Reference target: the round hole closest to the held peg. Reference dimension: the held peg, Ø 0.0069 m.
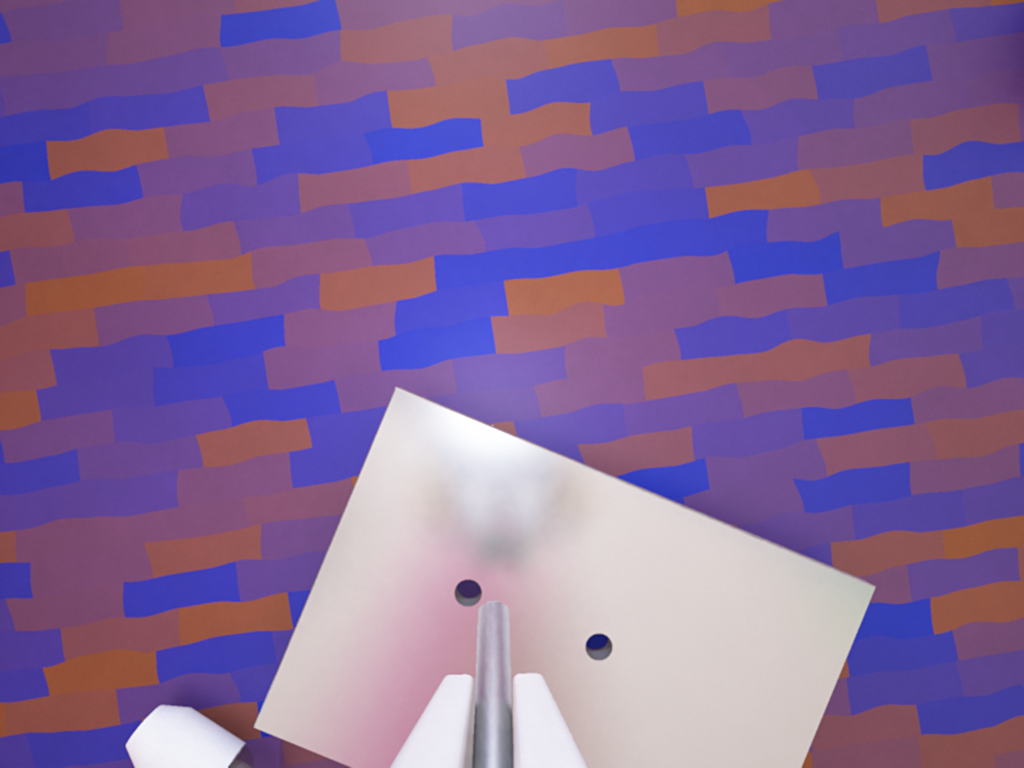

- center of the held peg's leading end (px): (493, 609)
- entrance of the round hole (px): (468, 593)
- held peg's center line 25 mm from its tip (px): (493, 735)
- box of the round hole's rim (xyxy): [454, 579, 481, 606]
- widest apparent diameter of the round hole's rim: 27 px
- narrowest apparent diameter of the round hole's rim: 27 px
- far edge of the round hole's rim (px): (466, 606)
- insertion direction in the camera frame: [-0.01, 0.00, 1.00]
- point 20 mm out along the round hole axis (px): (459, 635)
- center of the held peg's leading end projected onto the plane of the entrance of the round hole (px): (496, 573)

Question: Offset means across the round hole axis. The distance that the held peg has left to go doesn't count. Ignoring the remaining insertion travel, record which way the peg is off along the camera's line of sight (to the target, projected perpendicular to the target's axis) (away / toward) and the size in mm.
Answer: Toward, 6 mm

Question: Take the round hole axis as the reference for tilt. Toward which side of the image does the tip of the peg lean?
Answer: Left

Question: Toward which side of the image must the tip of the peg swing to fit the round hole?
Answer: Right

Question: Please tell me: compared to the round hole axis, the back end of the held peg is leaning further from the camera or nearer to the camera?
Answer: further

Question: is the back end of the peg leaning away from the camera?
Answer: yes

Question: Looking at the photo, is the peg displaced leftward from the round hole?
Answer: No

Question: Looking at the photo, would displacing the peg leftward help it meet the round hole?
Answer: Yes
